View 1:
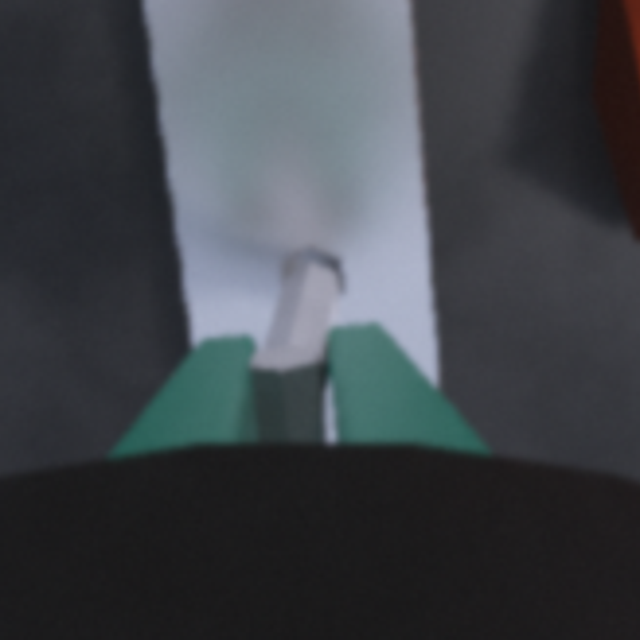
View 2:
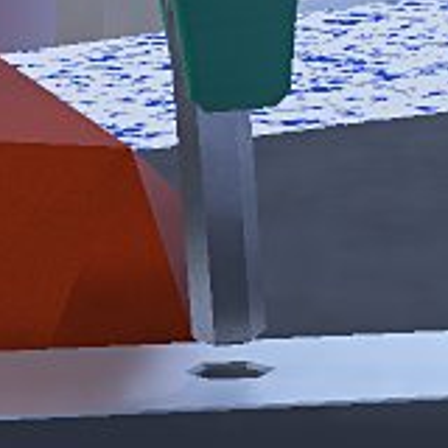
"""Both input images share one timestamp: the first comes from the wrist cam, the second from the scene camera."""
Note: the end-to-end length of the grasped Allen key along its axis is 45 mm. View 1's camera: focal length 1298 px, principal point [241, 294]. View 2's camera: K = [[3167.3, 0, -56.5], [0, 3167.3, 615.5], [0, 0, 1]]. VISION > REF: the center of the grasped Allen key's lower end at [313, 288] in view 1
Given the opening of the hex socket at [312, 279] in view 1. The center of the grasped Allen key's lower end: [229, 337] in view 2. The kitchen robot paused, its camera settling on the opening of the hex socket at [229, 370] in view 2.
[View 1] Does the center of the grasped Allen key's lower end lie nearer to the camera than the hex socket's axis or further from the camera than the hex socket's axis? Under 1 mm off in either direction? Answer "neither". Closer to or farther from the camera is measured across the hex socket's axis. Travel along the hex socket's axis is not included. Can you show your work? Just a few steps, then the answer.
View 1: tip at [313, 288], hex socket at [312, 279]
View 2: tip at [229, 337], hex socket at [229, 370]
Let g be the gap along the axis, d the offset away from view 1's camera, and s the offset to the right in view 1
s ≈ 0.0 mm
In view 1 it looks 1.2 mm out along the axis: 0.32 g + 0.95 d = 1.2
In view 2 it looks 3.7 mm out along the axis: 0.98 g + 0.02 d + 0.21 s = 3.7
Solving: g = 3.8 mm, d = 0.0 mm
Answer: neither

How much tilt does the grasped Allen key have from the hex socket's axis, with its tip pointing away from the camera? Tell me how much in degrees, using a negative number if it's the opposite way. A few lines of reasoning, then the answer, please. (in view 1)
If it were straight, the grasped Allen key would be seen about 19° from end-on
It's seen about 16° from end-on
Its rear end leans 19 - 16 = 3° nearer to the camera, so its tip points further from the camera
Answer: 3

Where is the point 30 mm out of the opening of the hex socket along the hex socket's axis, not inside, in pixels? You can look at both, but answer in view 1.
[318, 363]

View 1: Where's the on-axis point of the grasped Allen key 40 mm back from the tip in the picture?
[289, 391]

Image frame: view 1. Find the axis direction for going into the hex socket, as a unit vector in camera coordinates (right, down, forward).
[0.03, -0.33, 0.94]

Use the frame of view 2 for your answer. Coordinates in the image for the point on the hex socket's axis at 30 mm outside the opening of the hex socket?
[226, 98]

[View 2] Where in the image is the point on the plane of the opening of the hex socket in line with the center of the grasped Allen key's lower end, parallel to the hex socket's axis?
[229, 370]

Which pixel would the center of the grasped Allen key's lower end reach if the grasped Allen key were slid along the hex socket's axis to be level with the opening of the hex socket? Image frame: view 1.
[312, 279]

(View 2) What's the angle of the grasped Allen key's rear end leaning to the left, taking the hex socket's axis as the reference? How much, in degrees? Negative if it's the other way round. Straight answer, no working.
3

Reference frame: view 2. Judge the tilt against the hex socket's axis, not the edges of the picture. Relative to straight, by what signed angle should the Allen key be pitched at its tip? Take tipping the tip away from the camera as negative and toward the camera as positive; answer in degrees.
+5°

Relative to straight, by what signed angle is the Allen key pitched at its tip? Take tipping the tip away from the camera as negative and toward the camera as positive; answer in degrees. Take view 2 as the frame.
-5°
